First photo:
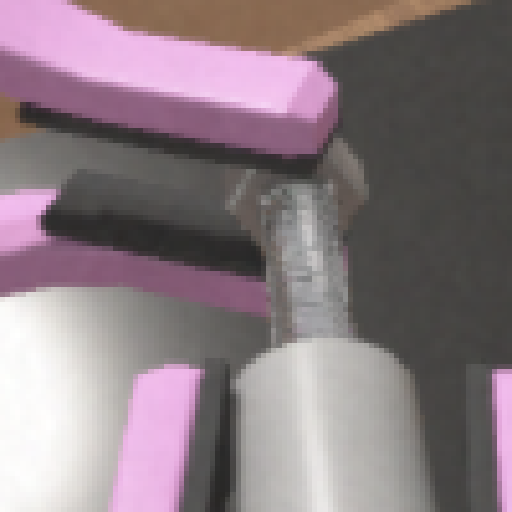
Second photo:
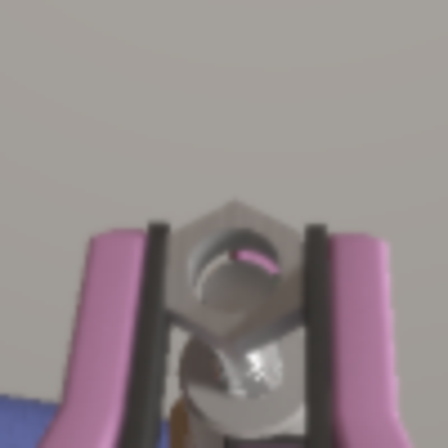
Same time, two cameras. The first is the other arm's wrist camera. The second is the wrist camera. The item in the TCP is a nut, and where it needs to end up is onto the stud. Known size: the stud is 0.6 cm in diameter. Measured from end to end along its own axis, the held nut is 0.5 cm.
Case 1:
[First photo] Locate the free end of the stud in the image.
[299, 209]
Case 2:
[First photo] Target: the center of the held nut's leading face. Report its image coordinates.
[296, 205]
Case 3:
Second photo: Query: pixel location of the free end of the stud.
[240, 293]
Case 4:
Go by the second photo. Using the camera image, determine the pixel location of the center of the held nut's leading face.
[240, 292]
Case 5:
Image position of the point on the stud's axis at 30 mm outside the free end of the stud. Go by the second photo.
[221, 115]
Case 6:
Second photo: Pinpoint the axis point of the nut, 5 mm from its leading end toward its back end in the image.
[234, 270]
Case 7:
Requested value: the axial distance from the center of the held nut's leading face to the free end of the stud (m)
0.001 m
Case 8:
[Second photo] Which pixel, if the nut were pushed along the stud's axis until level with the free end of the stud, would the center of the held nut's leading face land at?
[240, 294]
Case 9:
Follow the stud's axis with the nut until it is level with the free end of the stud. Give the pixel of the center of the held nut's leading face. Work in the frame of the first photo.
[297, 210]
